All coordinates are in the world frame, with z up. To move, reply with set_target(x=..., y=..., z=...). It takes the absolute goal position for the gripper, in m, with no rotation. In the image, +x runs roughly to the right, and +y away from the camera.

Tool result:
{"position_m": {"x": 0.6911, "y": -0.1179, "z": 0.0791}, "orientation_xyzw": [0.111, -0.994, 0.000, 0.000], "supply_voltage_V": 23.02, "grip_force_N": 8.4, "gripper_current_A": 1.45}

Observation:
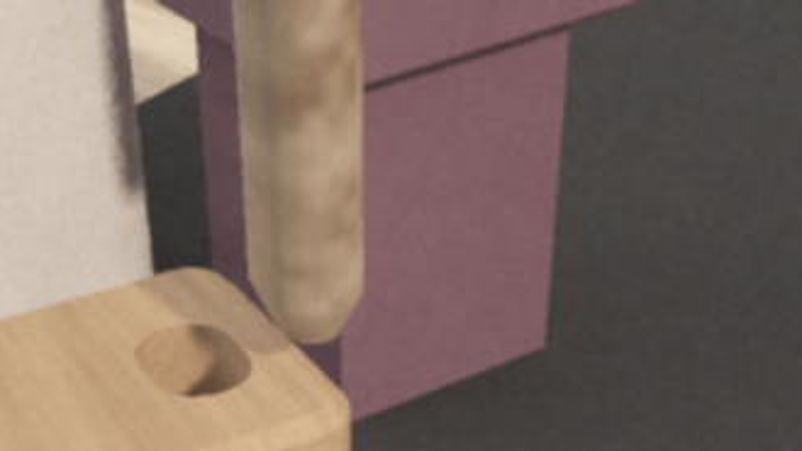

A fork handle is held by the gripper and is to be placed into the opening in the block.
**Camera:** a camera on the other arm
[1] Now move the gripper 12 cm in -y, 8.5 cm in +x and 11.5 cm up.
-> set_target(x=0.7761, y=-0.2379, z=0.1941)
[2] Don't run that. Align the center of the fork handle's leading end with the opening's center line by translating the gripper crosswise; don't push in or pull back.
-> set_target(x=0.6810, y=-0.1163, z=0.0791)
